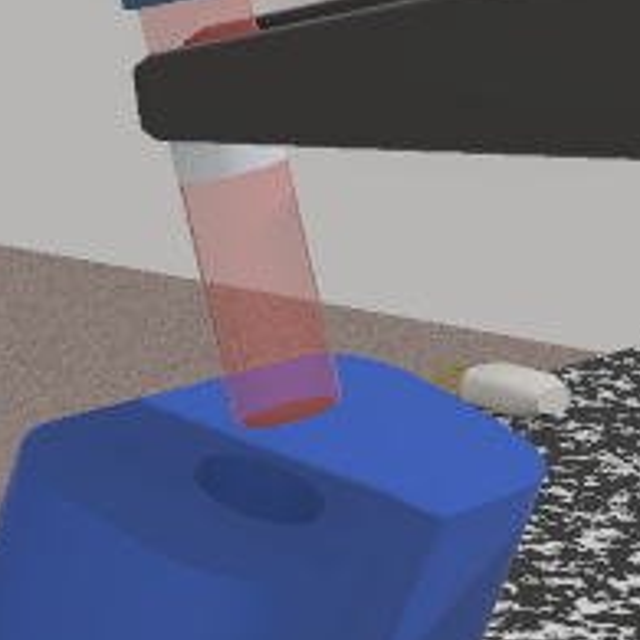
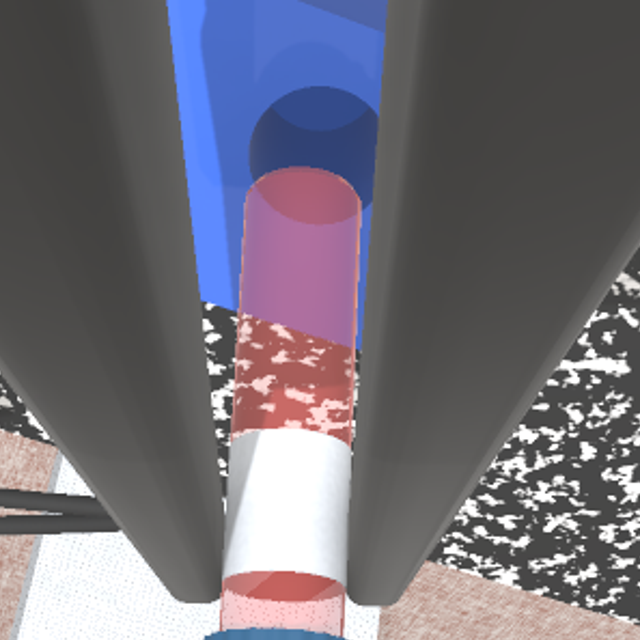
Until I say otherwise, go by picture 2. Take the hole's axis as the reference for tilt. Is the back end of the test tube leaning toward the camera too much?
No

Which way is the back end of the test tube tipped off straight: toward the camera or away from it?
The back end is tipped away from the camera.

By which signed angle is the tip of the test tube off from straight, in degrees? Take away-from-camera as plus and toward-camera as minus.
-33°

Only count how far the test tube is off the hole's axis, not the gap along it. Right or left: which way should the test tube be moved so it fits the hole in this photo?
right
